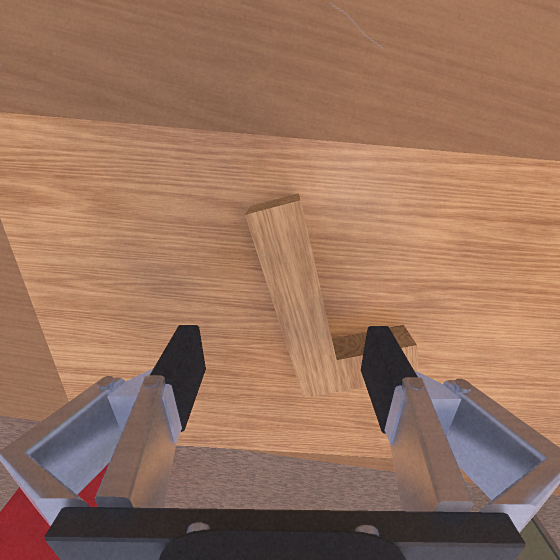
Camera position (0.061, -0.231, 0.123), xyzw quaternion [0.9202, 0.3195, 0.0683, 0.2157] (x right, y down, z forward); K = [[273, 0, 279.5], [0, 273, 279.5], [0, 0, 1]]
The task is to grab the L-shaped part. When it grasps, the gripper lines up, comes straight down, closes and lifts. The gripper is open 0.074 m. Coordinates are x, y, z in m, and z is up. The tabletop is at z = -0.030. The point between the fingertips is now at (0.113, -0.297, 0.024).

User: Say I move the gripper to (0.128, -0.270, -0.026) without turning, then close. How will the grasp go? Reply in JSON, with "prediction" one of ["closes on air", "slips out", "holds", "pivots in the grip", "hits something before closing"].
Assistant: {"prediction": "hits something before closing"}

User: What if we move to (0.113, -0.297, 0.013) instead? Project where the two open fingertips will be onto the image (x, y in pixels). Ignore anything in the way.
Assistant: (209, 333) and (357, 334)
